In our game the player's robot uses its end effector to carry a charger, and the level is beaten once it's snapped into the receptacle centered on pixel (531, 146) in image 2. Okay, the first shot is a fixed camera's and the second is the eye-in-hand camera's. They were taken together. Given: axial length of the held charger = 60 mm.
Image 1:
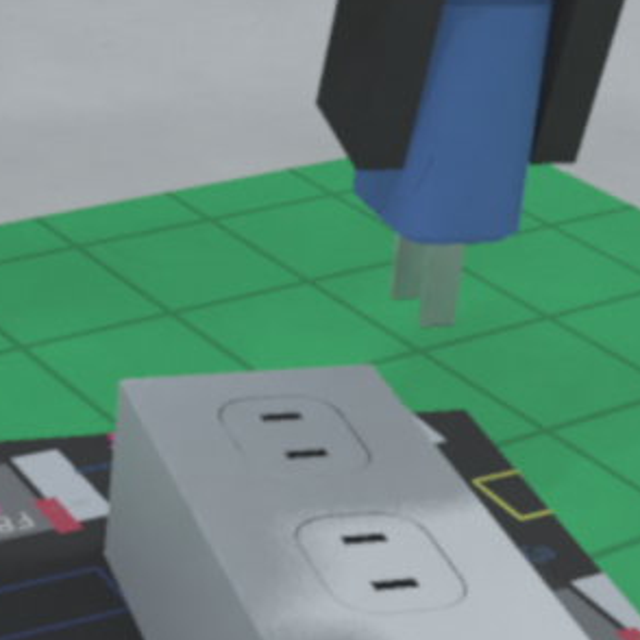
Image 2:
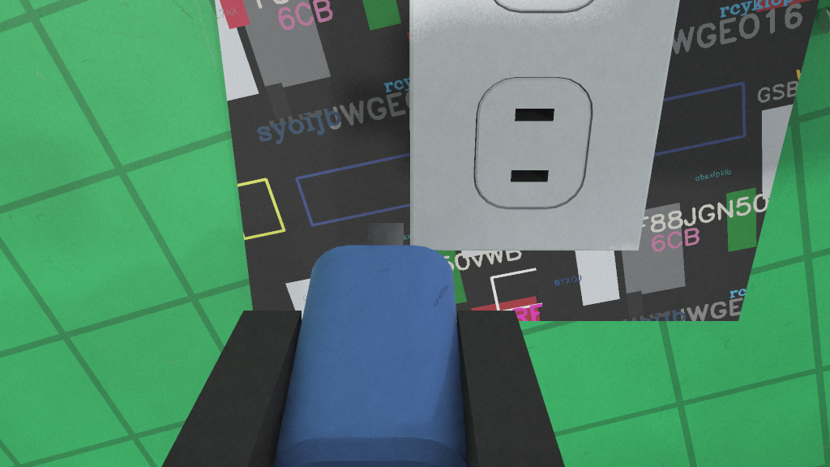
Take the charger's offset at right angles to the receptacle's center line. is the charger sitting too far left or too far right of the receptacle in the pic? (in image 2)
too far left

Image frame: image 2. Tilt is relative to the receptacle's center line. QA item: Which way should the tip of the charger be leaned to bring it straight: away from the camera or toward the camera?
The tip should be leaned 3.6° away from the camera.

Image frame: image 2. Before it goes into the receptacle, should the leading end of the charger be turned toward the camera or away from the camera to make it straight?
away

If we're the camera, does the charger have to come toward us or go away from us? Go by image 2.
toward us
